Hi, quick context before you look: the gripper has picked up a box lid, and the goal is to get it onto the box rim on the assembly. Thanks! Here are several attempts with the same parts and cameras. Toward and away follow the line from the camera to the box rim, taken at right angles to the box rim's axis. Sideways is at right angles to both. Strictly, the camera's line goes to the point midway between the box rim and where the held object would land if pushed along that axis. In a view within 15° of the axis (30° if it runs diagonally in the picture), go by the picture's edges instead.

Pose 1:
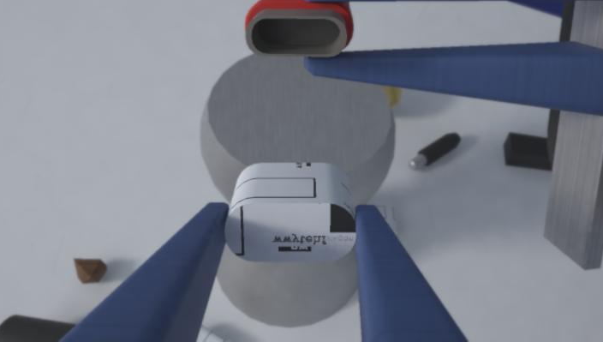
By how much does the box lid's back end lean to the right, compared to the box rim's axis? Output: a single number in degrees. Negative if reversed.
2

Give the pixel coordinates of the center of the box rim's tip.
(296, 36)

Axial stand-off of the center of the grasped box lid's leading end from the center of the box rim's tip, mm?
Hard to tell when looking along the axis: probably 0 to 5 mm. A side view would help.

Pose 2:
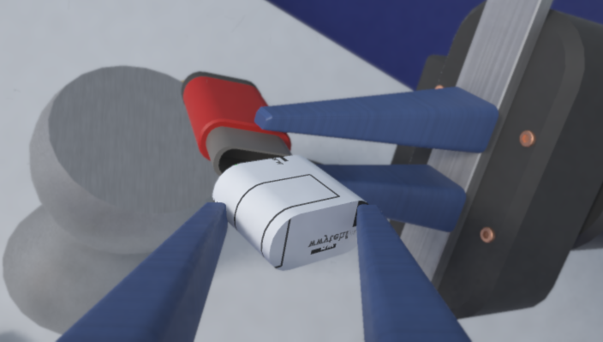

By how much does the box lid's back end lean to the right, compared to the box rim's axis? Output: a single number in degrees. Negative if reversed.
17

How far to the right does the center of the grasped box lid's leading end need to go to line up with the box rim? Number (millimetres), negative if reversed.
0.4

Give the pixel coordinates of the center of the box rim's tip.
(256, 166)

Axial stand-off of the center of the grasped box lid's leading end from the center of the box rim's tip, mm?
15.6 mm

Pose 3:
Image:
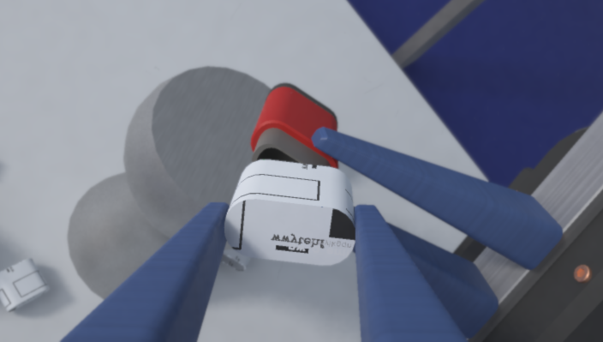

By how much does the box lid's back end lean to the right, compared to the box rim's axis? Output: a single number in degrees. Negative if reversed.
0

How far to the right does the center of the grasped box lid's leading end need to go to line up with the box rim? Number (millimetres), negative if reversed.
-1.5

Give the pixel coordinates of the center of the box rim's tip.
(291, 174)

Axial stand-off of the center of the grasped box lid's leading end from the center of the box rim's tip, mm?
11.8 mm

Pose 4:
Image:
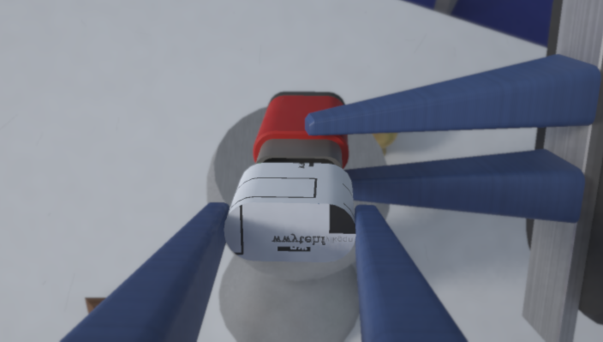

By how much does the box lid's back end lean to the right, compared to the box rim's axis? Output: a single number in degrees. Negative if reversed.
0

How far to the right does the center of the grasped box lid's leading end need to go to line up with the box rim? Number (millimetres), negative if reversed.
0.0

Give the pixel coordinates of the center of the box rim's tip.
(298, 172)

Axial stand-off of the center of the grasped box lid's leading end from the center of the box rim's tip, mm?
9.9 mm

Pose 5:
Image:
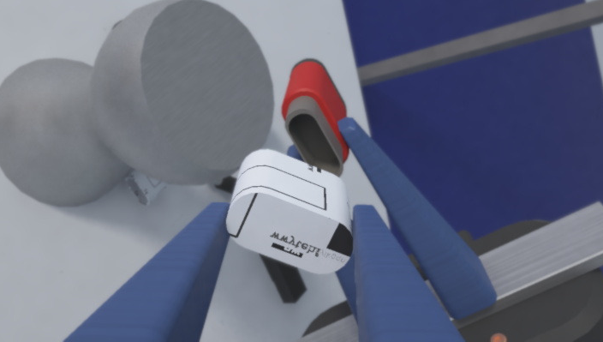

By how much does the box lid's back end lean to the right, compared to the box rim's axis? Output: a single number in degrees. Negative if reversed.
2

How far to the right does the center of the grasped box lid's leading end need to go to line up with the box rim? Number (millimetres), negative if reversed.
3.9

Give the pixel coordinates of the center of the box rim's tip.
(314, 146)

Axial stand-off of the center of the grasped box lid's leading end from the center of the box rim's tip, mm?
19.5 mm

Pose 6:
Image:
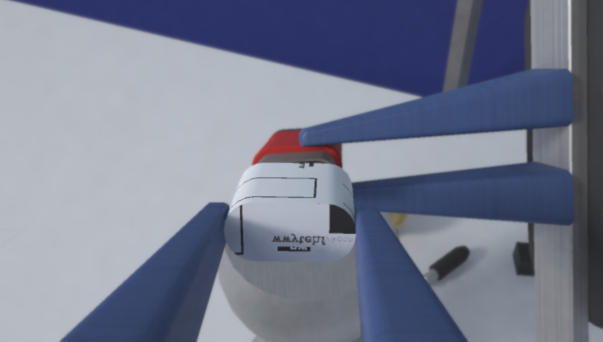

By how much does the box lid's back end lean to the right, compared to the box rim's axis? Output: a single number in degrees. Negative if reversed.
1

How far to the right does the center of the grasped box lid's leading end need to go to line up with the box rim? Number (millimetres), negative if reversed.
-1.9

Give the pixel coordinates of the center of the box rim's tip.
(293, 176)

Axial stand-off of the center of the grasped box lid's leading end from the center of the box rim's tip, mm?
Hard to tell when looking along the axis: probably 5 to 22 mm. A side view would help.

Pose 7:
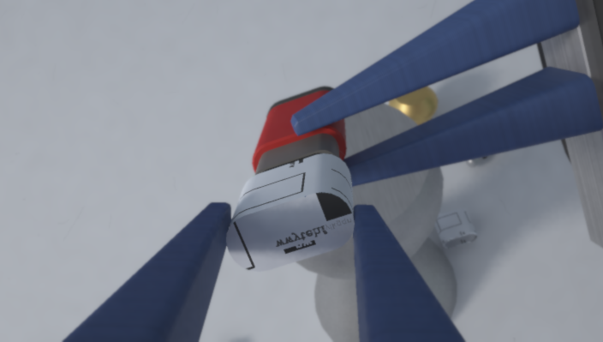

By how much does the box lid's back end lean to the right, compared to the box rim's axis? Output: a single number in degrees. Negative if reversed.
0

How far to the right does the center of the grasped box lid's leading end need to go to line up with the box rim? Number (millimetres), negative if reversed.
-0.5

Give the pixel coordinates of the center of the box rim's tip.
(296, 175)

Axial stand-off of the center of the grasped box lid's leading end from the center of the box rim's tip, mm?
8.4 mm

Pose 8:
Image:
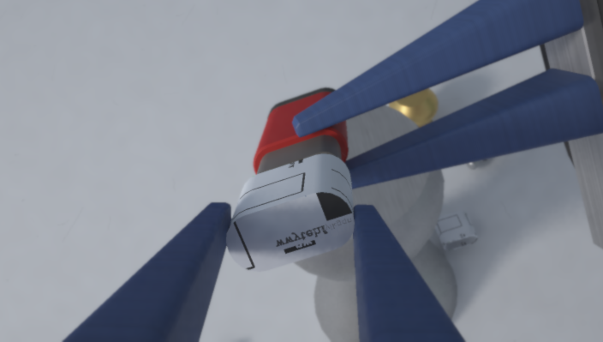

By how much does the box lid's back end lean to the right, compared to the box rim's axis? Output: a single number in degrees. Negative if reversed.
0

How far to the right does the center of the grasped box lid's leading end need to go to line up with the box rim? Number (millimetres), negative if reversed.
0.0

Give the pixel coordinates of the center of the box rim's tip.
(297, 177)

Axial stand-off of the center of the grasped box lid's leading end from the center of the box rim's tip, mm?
6.9 mm
